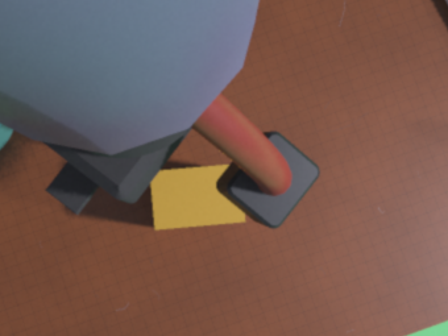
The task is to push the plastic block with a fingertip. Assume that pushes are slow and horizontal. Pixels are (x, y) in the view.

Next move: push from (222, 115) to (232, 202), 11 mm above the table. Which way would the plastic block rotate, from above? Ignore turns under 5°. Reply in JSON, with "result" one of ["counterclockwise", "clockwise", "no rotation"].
{"result": "clockwise"}
